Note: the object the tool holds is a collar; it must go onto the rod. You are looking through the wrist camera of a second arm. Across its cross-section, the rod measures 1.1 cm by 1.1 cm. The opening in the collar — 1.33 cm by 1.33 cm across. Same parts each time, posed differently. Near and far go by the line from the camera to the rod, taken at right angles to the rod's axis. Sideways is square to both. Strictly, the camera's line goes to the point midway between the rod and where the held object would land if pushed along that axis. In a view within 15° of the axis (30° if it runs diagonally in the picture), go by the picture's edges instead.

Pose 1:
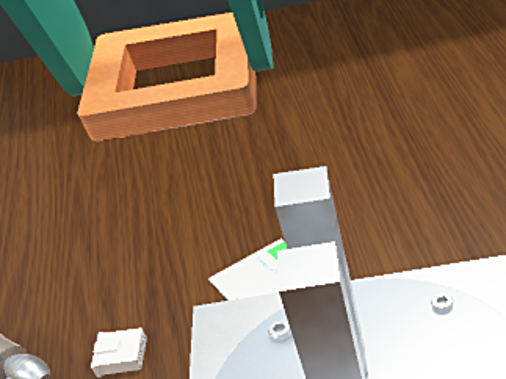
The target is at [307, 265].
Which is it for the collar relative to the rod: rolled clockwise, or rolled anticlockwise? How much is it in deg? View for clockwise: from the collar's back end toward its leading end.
0.1° clockwise

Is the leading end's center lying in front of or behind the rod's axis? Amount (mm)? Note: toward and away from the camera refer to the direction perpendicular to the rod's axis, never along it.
0.9 mm in front

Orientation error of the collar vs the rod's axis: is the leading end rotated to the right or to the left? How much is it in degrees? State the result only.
2.3° right

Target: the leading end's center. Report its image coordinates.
[179, 86]

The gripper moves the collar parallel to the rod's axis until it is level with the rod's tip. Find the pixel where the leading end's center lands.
[248, 285]

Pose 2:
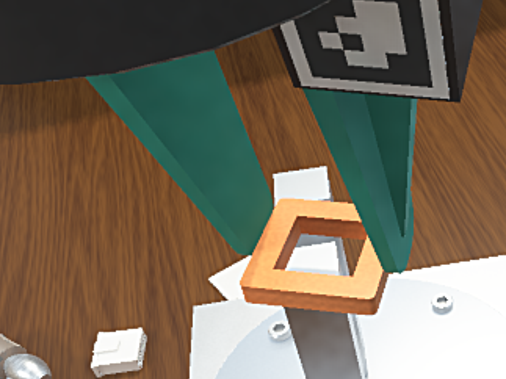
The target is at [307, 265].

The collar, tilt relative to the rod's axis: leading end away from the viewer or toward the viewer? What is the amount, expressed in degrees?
1.2° away

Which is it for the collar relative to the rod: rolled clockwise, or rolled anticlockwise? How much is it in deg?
19.6° clockwise

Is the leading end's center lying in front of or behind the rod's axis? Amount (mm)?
9.0 mm in front

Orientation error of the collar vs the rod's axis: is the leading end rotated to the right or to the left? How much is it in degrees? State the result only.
1.4° left

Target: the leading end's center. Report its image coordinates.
[327, 263]

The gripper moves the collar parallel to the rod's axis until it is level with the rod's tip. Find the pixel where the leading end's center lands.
[335, 294]

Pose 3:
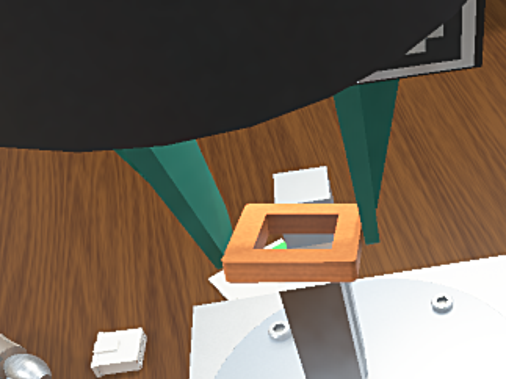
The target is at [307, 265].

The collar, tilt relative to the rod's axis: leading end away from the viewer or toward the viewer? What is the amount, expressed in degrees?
11.6° toward

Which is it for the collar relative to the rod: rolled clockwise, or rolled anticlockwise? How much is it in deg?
8.5° clockwise

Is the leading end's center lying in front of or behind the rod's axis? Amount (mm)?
0.4 mm in front

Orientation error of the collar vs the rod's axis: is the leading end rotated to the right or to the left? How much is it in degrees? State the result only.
7.2° left

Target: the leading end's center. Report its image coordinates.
[300, 251]

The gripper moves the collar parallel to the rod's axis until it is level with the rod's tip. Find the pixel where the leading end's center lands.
[304, 268]

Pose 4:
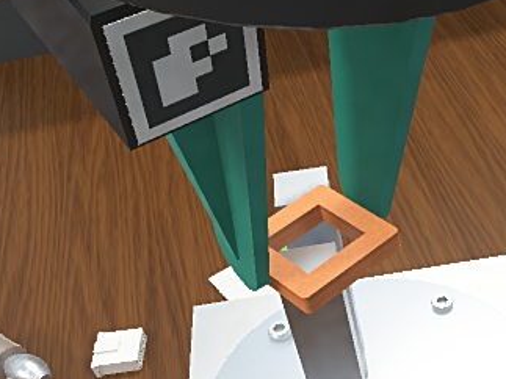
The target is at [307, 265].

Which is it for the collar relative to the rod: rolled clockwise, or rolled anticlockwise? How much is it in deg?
35.8° anticlockwise

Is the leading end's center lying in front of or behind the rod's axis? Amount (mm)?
0.7 mm behind

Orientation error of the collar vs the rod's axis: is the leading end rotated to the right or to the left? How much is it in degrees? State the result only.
2.3° right

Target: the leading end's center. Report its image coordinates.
[318, 254]

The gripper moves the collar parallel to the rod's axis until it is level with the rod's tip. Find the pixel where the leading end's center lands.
[320, 260]

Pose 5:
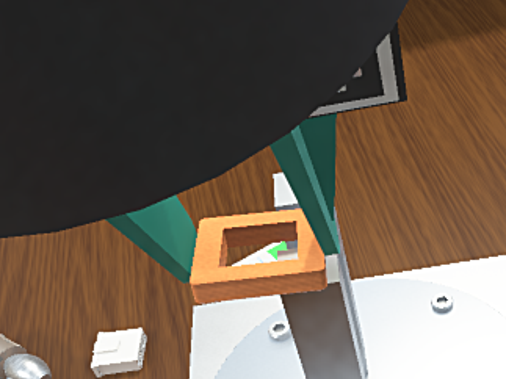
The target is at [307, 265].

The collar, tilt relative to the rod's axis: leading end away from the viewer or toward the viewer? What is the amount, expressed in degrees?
9.0° toward

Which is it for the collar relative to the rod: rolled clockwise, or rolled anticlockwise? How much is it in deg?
0.0°

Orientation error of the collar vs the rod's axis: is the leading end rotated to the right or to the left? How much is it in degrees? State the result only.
5.0° left

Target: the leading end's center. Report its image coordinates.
[263, 263]

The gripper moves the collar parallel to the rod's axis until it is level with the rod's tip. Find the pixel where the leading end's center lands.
[266, 273]

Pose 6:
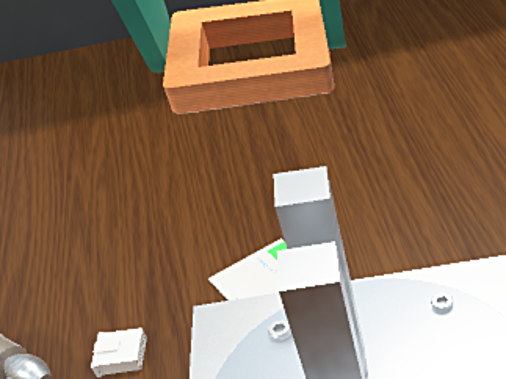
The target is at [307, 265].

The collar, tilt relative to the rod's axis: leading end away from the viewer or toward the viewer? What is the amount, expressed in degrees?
0.0°

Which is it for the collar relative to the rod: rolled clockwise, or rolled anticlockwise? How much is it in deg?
0.0°

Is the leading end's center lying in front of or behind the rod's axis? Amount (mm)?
0.0 mm

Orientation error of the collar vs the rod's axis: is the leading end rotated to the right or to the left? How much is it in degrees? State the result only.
0.0°

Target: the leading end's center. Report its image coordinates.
[254, 64]

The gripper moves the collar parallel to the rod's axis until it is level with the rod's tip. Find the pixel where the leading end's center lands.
[307, 265]

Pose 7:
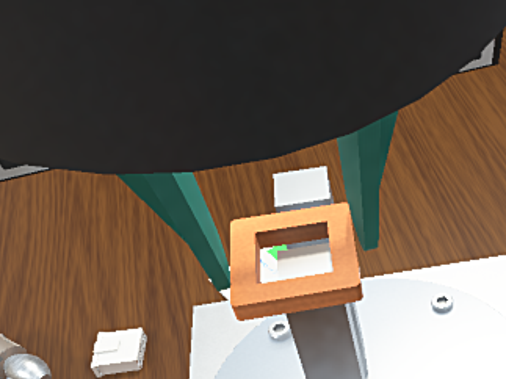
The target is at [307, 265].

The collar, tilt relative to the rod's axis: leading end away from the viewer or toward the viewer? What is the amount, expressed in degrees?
2.0° away

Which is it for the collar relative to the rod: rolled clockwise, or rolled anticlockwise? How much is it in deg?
0.0°

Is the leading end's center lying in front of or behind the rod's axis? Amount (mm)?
0.5 mm in front

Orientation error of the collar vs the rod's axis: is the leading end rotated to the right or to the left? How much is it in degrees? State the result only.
0.4° right

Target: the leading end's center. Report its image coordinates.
[297, 267]

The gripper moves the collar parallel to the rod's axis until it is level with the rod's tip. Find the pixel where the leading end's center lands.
[298, 270]

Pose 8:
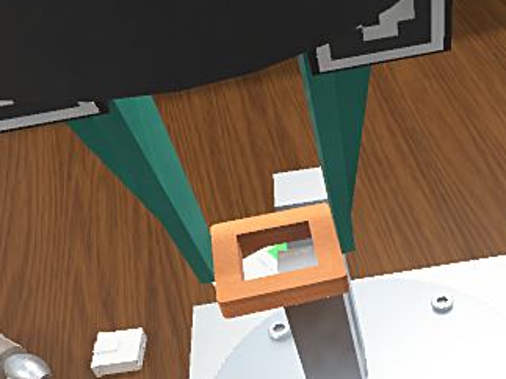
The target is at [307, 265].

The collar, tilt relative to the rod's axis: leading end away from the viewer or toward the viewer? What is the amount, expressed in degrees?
1.9° toward

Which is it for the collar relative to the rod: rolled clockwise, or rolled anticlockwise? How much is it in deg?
5.0° anticlockwise

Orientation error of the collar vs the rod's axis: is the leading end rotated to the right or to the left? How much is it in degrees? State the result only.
0.9° left

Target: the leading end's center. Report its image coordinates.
[281, 267]

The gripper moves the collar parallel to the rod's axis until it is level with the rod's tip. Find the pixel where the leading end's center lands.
[281, 269]
